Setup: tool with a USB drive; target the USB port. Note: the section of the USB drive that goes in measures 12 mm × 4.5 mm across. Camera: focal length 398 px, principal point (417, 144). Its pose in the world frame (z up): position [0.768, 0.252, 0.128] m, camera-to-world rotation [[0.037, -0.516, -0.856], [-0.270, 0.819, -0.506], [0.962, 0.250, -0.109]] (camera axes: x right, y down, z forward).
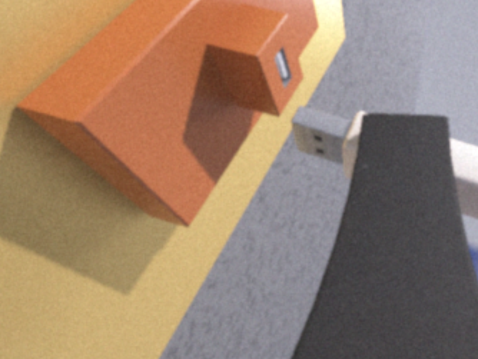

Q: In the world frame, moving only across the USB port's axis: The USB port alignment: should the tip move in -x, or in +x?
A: -x
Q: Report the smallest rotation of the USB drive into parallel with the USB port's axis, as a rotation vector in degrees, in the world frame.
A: [0, 5, 0]
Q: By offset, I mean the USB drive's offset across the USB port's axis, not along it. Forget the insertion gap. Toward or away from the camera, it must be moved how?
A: Away from the camera
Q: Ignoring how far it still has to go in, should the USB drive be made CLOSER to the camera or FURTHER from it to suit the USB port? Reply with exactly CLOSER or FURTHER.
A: FURTHER
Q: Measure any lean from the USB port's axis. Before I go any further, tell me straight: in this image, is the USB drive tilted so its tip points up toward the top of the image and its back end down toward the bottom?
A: Yes
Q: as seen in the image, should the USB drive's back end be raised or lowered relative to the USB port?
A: it should be raised.
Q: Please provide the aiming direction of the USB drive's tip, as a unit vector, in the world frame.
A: [0.09, 0.00, -1.00]
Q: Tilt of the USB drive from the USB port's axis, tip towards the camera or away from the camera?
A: towards
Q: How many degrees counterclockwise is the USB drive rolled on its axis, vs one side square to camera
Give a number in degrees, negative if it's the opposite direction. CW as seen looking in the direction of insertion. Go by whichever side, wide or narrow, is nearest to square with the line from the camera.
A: -28.9
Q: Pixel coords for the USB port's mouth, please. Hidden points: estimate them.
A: (283, 68)
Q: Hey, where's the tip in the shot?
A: (298, 128)
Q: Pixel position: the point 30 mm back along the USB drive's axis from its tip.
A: (430, 170)
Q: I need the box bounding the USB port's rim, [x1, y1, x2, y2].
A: [274, 45, 292, 89]
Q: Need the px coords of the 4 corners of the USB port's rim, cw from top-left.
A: (283, 45), (292, 77), (284, 89), (274, 57)
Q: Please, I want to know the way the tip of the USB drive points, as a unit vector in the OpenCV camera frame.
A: [-0.95, -0.30, 0.03]
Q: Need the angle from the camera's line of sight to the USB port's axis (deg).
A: 63.4°
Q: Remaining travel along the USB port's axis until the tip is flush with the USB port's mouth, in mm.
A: 20.9 mm
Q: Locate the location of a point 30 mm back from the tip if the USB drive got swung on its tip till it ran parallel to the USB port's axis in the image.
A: (431, 164)
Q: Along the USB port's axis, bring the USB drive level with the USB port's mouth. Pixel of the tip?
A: (211, 105)
